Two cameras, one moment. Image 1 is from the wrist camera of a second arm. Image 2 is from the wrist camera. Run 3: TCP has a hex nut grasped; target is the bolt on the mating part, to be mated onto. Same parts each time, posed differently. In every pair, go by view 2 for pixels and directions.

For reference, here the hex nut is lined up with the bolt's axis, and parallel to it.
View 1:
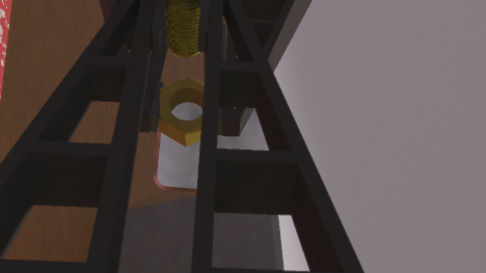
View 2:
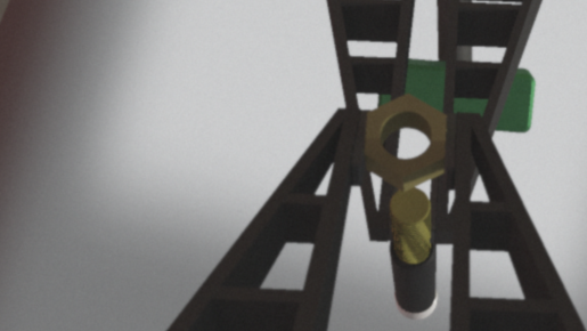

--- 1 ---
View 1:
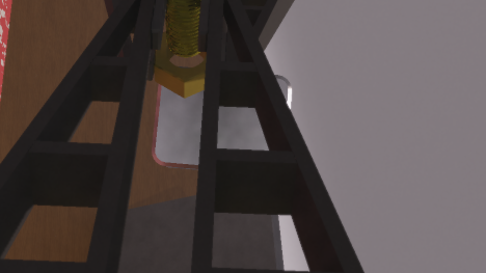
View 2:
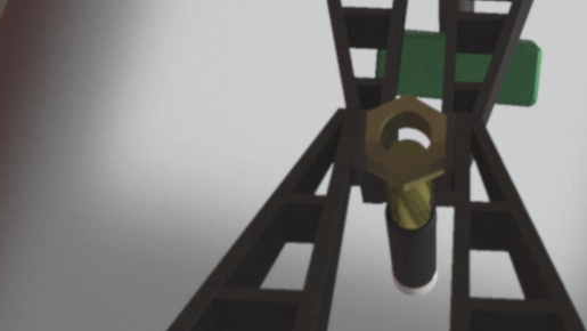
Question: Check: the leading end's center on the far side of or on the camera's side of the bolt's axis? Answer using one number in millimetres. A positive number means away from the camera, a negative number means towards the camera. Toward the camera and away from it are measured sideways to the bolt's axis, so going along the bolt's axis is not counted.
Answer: 0
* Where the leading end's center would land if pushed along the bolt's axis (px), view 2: (407, 159)
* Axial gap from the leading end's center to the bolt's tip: 3 mm
